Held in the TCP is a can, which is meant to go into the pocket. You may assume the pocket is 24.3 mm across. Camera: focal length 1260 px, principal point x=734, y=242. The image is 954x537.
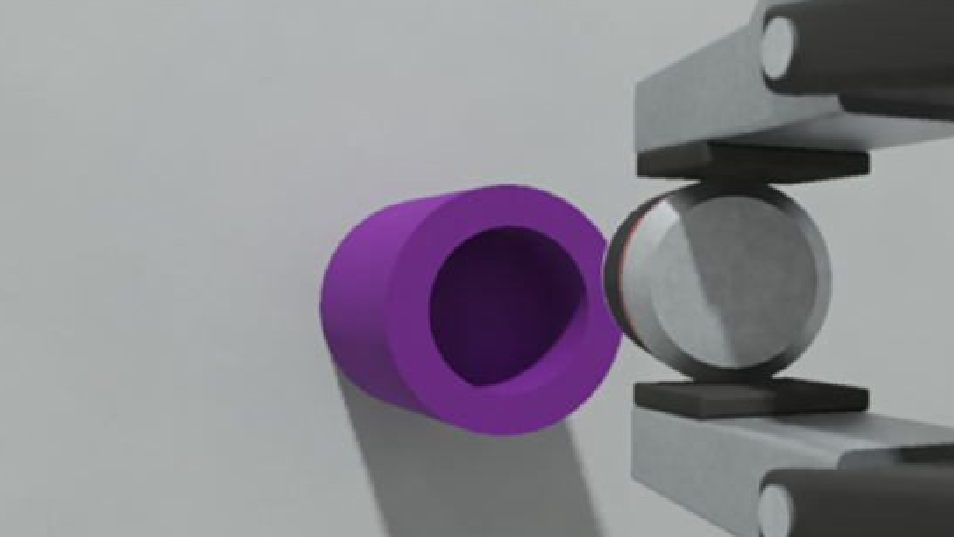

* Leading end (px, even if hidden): x=683, y=275
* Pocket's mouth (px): x=511, y=309
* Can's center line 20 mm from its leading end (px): x=711, y=279
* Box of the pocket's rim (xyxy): [428, 226, 588, 393]
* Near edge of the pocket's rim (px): x=428, y=307
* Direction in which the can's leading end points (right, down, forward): [-0.19, 0.01, 0.98]
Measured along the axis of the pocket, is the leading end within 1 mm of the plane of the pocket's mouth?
No
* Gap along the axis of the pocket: 38 mm
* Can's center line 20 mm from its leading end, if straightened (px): x=770, y=275
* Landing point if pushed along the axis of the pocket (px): x=562, y=275
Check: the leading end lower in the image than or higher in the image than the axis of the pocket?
Higher
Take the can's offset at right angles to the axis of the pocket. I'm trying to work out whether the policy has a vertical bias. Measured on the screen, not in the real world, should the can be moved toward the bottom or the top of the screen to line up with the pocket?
Bottom
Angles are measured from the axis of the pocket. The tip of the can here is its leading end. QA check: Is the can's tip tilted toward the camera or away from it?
The tip is tilted 19° away from the camera.
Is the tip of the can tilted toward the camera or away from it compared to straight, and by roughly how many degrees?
Away from the camera, 19°
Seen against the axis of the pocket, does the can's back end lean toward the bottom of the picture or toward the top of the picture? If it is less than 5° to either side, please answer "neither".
neither
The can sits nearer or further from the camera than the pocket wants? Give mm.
Further, 8 mm.
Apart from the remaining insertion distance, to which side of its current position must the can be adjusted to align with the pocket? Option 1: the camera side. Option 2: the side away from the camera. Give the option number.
1
